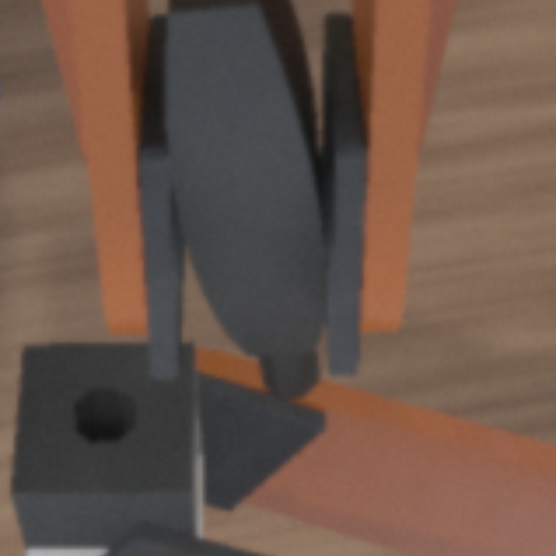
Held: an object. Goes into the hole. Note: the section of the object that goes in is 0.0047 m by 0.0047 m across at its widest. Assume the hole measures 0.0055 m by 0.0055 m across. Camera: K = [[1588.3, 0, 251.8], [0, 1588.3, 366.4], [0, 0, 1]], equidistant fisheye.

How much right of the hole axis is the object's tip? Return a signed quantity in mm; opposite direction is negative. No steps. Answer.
15.9
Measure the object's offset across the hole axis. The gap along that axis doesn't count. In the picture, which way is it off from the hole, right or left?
right
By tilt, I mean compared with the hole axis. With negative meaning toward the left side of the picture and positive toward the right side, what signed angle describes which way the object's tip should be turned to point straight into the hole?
-7°
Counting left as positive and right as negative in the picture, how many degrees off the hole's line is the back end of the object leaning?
7°
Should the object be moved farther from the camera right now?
No
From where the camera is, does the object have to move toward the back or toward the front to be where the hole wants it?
front
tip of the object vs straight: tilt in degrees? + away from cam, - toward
+2°
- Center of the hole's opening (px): [104, 415]
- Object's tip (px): [291, 376]
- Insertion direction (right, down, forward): [0.01, 0.57, 0.82]
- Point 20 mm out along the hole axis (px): [81, 267]
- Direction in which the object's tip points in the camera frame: [0.12, 0.53, 0.84]
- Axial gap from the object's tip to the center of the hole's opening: 0.4 mm
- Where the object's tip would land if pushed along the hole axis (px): [291, 379]
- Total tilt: 7°
